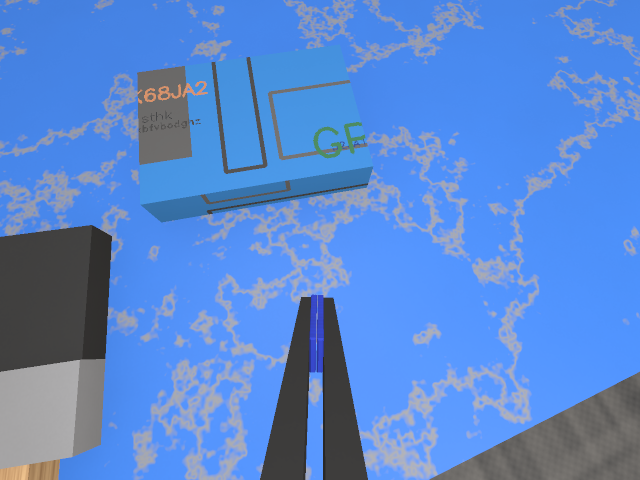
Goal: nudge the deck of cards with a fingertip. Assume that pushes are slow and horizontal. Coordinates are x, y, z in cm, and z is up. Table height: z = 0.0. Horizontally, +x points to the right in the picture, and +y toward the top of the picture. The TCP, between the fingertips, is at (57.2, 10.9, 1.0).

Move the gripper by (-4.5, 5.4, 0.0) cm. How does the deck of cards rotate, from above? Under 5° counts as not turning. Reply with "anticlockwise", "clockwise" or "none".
clockwise

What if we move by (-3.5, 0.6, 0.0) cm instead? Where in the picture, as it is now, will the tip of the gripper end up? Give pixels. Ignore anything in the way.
(213, 291)

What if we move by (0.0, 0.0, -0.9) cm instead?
(317, 313)

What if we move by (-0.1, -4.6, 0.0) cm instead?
(312, 474)

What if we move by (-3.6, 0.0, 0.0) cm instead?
(208, 310)
